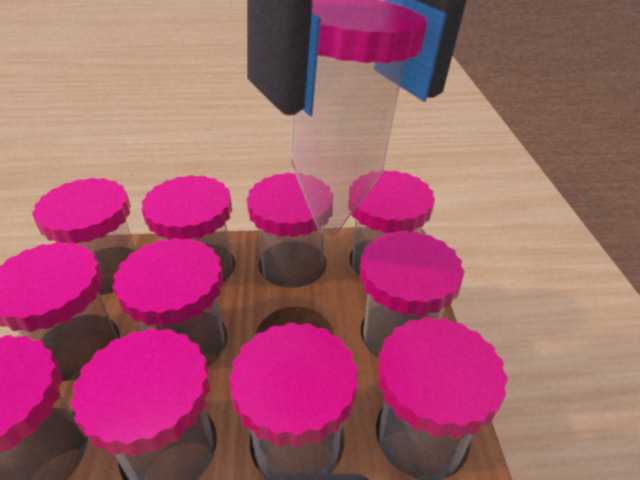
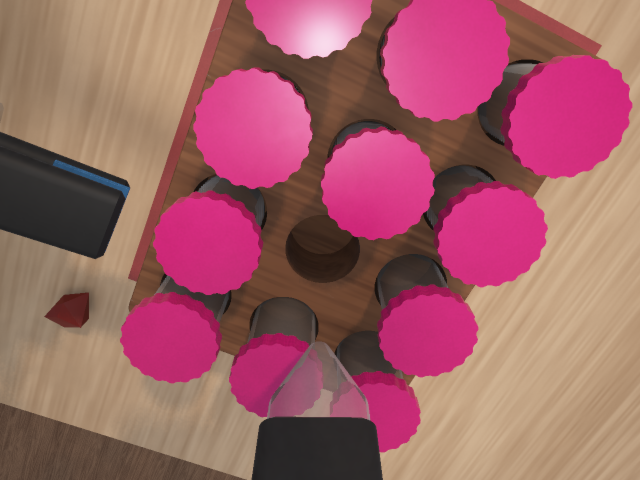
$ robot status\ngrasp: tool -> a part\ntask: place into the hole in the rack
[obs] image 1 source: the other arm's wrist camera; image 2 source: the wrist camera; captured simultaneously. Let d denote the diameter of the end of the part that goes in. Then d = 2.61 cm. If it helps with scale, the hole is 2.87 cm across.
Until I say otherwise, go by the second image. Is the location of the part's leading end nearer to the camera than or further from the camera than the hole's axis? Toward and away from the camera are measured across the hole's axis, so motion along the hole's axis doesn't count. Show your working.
The second image: tip at x=319, y=349, hole at x=322, y=249
The first image: tip at x=328, y=228, hole at x=294, y=336
Let g be the gap along the axis, d the offset away from the second image's camera, and s the offset to the right in the second image
s ≈ -0.7 mm
In the second image it looks 30.3 mm out along the axis: 0.41 g + 0.91 d = 30.3
In the first image it looks 31.8 mm out along the axis: 0.61 g + 0.31 d + 0.73 s = 31.8
Solving: g = 46.8 mm, d = 12.2 mm
Answer: Further

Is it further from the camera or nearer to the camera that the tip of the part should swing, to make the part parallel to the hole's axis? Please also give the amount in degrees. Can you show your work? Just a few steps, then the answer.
Tip at x=319, y=349
20 mm back along its center line: x=318, y=401
If it were straight, that would be at x=318, y=395
The difference has a component of 5.8 px further from the camera
At about 2.99 px/mm, that's 5.8 / 2.99 = 1.9 mm
Its rear end leans asin(1.9 / 20) = 5° that way, so its tip points nearer to the camera
Answer: Further, 5 deg

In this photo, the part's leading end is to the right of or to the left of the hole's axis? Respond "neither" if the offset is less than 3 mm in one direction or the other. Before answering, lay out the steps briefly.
Tip at x=319, y=349, hole at x=322, y=249
Gap along the axis ≈ 46.5 mm
Pushed straight in, it lands at x=320, y=278
Its miss has a component of 1.8 px to the left
Scale that way ≈ 2.57 px/mm
Offset = 1.8 / 2.57 = 0.7 mm
Answer: neither

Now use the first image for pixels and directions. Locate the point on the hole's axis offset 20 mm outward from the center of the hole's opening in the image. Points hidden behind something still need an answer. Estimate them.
x=293, y=299

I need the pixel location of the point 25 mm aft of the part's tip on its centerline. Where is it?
x=337, y=156

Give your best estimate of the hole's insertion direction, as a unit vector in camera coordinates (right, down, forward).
[-0.01, 0.75, 0.66]

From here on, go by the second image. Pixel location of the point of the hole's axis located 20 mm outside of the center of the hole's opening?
x=322, y=273

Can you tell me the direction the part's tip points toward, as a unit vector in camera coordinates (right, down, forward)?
[0.00, -0.48, 0.88]

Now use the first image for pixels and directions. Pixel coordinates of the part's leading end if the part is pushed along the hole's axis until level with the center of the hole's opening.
x=325, y=325
